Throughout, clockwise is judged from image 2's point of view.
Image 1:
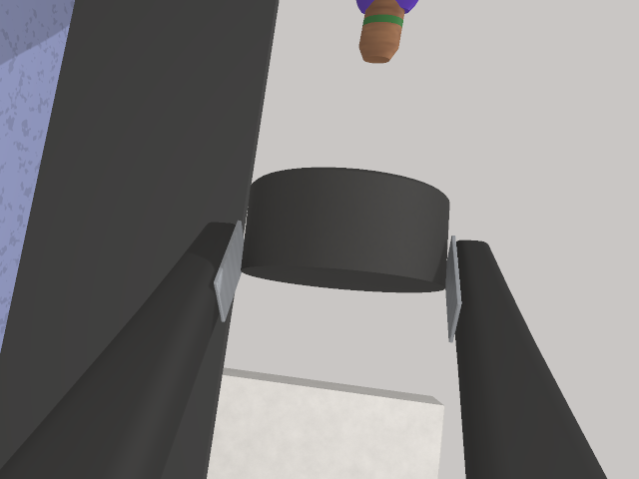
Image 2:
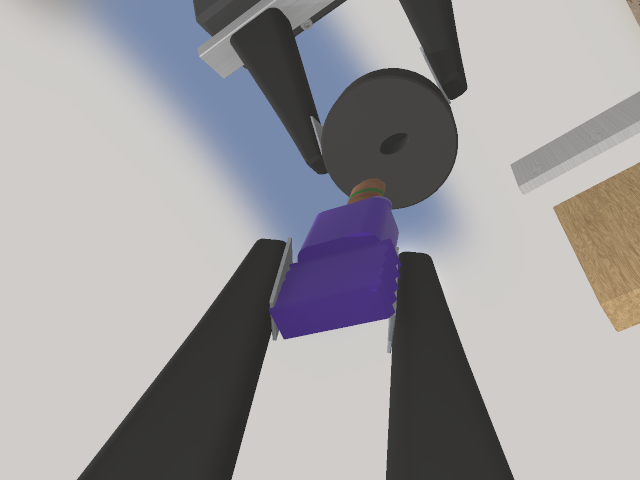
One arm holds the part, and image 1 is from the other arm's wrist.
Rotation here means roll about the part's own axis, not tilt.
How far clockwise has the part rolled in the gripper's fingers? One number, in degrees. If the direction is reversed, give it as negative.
-24
